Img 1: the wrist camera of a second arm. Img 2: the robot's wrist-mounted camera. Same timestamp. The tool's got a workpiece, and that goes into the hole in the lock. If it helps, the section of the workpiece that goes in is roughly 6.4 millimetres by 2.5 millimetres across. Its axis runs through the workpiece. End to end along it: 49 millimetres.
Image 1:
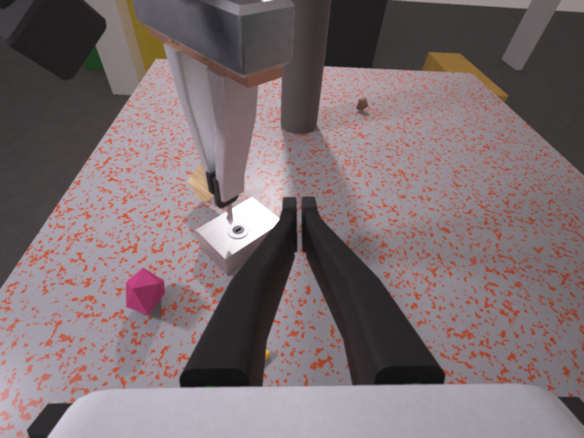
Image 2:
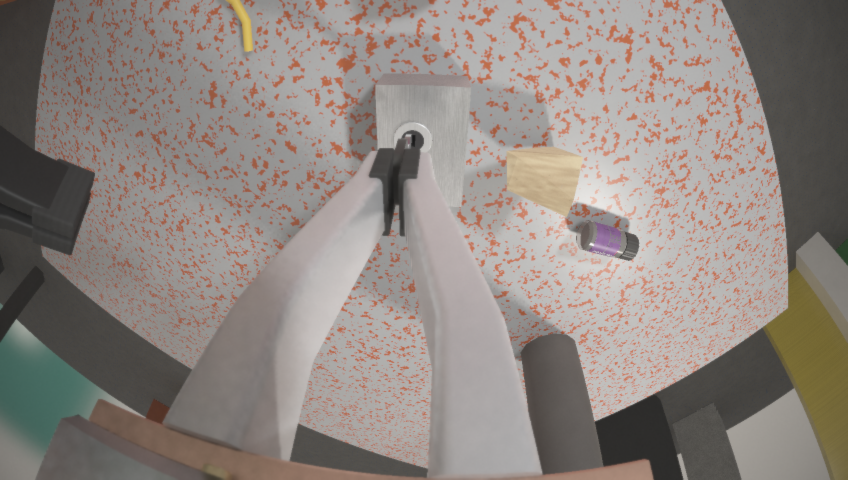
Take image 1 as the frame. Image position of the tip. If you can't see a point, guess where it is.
[230, 224]

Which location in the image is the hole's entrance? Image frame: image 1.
[238, 229]

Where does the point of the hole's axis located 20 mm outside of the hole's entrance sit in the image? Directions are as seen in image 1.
[237, 215]

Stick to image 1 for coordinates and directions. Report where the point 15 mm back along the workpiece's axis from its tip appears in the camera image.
[228, 212]

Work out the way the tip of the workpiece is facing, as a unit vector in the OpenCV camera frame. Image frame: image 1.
[-0.06, 0.69, 0.72]

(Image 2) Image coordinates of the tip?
[409, 136]

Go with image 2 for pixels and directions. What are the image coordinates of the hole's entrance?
[412, 140]

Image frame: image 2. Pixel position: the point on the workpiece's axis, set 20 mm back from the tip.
[405, 153]

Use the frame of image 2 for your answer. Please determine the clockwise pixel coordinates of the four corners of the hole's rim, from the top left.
[409, 134], [415, 135], [415, 146], [409, 146]

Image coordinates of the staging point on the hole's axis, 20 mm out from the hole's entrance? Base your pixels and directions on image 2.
[409, 156]

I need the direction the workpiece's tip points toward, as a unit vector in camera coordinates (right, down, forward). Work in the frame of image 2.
[0.04, -0.61, 0.79]

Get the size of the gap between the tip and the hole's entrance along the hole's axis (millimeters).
15.4

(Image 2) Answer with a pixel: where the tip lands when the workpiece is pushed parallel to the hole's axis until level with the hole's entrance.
[411, 125]

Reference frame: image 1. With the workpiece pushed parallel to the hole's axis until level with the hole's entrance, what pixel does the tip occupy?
[231, 234]

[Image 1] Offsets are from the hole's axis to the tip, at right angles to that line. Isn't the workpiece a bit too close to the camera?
Yes

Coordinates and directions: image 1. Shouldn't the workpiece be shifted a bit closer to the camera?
No

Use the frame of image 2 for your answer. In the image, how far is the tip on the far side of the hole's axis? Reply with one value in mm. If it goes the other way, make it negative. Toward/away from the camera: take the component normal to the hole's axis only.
-8.6

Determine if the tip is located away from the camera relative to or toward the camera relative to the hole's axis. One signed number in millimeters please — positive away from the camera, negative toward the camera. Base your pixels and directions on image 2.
-8.6
